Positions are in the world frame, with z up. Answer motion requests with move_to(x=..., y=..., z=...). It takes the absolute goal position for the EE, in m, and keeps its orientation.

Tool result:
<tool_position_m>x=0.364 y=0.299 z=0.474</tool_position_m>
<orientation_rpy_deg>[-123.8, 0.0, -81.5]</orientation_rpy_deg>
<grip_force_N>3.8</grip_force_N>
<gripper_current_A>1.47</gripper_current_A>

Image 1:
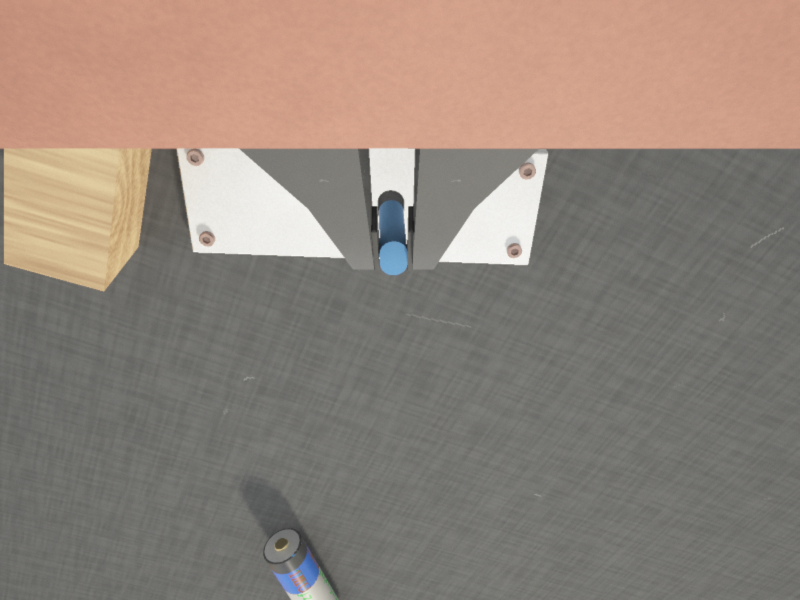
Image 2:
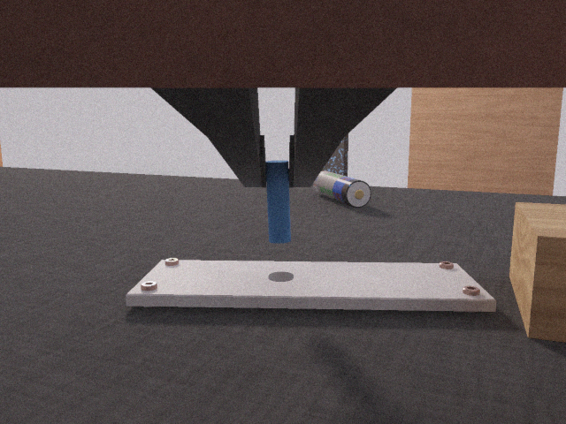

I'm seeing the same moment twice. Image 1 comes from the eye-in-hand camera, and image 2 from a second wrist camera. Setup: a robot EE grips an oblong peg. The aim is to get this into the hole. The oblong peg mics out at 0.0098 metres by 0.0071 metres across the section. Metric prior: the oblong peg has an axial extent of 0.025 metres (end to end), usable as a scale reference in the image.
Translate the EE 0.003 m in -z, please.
move_to(x=0.364, y=0.299, z=0.471)

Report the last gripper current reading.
1.47 A
